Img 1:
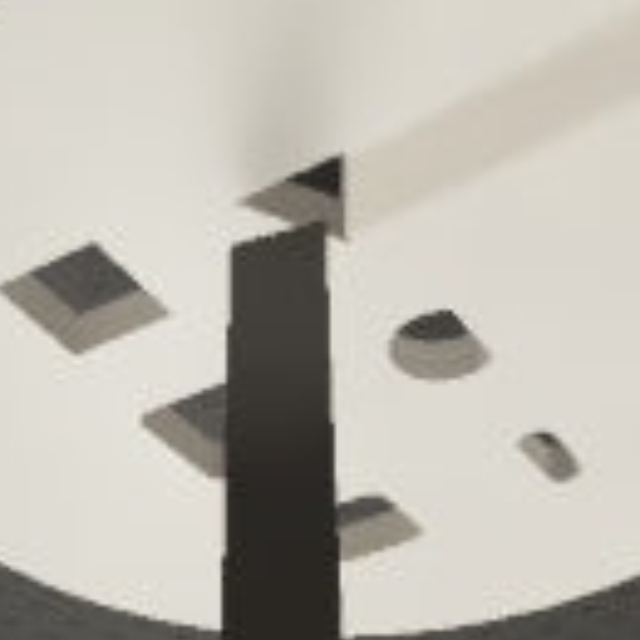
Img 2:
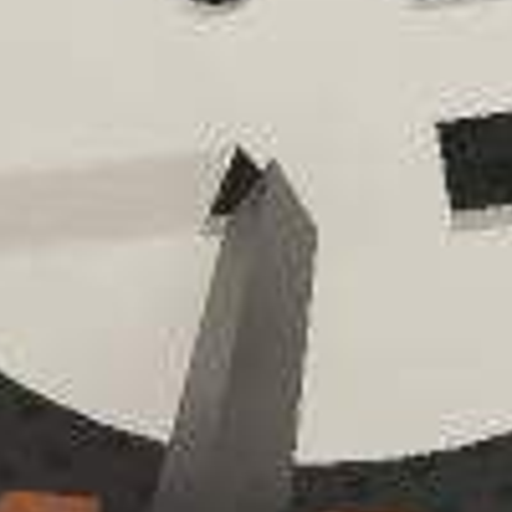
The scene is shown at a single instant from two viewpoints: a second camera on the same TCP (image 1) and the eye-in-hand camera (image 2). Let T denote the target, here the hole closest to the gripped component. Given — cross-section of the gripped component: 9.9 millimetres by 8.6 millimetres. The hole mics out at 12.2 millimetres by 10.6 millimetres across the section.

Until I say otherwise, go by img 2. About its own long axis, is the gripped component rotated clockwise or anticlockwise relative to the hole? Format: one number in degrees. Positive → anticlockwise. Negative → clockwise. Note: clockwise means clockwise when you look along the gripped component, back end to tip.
-10
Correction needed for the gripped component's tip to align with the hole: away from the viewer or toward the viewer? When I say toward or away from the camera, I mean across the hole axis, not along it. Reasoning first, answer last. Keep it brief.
Img 2: tip at (272, 204), hole at (248, 203)
Img 1: tip at (289, 250), hole at (308, 200)
Let g be the gap along the axis, d the offset away from img 2's camera, and s the offset to the right in img 2
s ≈ 2.4 mm
In img 2 it looks -0.6 mm out along the axis: 0.41 g + 0.91 d - 0.02 s = -0.6
In img 1 it looks 4.8 mm out along the axis: 0.71 g - 0.7 d + 0.08 s = 4.8
Solving: g = 4.1 mm, d = -2.4 mm
Answer: Away
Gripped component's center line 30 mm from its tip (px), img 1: (292, 518)
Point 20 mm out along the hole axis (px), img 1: (317, 361)
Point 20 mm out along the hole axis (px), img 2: (225, 282)
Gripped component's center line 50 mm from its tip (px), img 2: (224, 456)
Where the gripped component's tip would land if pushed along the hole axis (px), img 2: (275, 189)
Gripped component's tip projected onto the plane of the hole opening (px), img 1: (288, 220)
